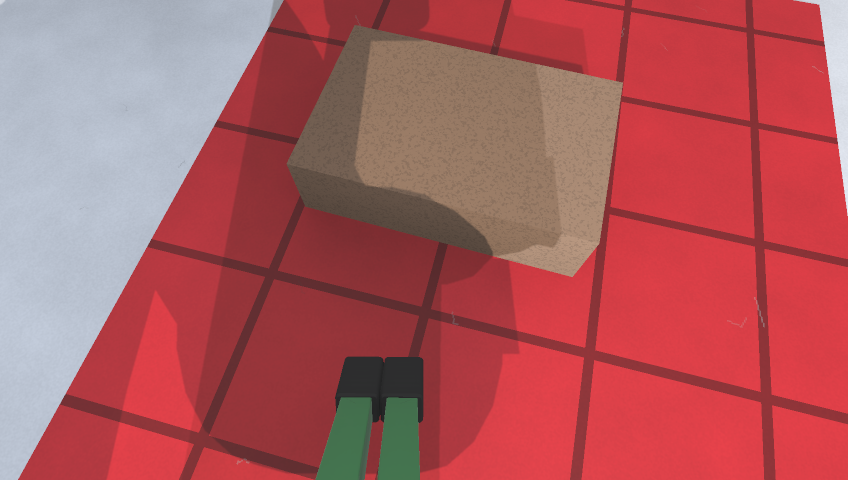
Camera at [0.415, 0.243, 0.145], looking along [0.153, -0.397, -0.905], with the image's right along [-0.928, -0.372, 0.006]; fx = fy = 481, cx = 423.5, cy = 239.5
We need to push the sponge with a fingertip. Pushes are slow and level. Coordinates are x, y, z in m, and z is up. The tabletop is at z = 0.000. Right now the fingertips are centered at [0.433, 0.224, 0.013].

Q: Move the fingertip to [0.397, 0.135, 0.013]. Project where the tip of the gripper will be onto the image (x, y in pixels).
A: [592, 156]

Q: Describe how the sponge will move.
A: It slides, and turns counterclockwise by about 35° (seen from above).

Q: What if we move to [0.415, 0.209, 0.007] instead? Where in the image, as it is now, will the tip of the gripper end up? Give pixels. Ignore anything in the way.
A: [463, 346]
